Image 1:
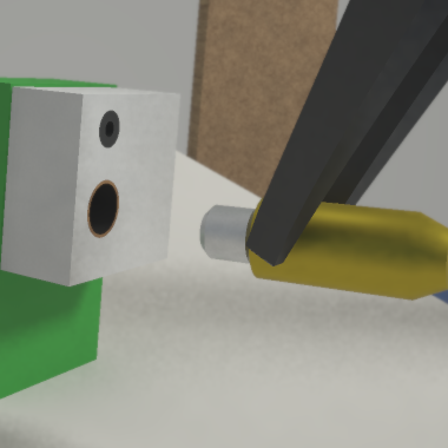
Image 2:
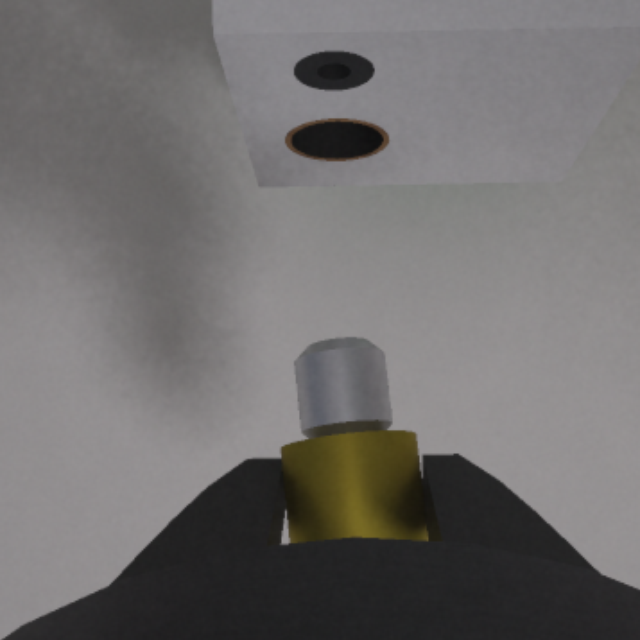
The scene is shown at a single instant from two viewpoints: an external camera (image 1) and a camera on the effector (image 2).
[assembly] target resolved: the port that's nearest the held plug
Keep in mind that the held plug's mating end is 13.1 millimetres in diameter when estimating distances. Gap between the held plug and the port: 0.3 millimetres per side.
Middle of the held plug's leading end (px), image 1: (206, 230)
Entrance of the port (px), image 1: (103, 208)
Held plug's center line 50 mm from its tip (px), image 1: (423, 256)
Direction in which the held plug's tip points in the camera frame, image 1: [-0.86, -0.06, 0.50]
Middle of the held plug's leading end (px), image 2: (338, 345)
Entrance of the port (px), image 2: (337, 140)
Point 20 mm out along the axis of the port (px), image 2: (340, 274)
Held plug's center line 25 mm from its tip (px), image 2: (357, 519)
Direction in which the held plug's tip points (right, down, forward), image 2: [-0.11, -0.98, 0.15]
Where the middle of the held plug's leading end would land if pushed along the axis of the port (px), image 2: (334, 142)
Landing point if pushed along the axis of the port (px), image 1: (102, 211)

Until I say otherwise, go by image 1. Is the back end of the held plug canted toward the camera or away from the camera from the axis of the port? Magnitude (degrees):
Away, 4 degrees

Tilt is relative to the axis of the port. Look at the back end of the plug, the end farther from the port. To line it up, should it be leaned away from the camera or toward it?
Toward it

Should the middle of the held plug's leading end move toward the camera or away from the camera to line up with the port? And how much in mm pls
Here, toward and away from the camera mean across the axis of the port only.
0 mm

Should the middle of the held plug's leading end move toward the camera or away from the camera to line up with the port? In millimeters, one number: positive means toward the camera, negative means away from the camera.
0

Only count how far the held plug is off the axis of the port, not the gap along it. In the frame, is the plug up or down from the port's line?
It's down from the line in the frame.

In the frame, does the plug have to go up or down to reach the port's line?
It has to go up in the frame.

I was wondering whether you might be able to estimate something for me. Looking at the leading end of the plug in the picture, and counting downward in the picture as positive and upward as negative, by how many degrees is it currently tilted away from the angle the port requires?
+4°
